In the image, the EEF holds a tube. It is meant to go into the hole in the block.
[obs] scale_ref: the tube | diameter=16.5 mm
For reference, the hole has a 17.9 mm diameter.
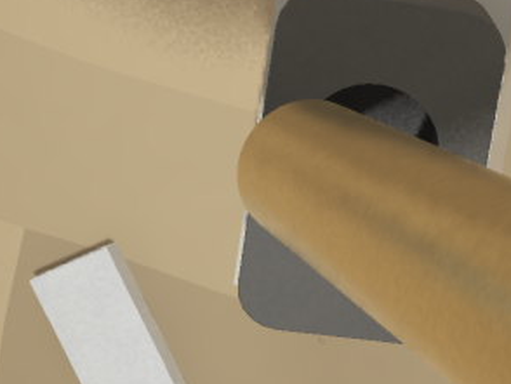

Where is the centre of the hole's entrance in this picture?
(370,151)
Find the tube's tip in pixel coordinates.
(308,169)
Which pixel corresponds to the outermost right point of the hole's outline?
(439,148)
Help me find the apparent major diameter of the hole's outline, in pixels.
139 px
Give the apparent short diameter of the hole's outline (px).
133 px
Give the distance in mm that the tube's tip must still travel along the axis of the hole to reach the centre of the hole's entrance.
Unclear from nearly end-on: probably 11 to 27 mm. A side view would help.
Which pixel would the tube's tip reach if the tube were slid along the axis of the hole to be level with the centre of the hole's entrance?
(318,140)
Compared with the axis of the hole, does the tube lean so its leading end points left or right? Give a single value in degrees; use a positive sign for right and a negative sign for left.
-23
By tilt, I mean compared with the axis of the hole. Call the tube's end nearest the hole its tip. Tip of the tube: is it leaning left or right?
Left.
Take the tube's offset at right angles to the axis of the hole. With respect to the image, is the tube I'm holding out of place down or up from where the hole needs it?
up
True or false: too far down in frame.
False
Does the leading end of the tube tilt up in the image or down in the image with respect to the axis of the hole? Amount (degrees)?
down, 1 degree
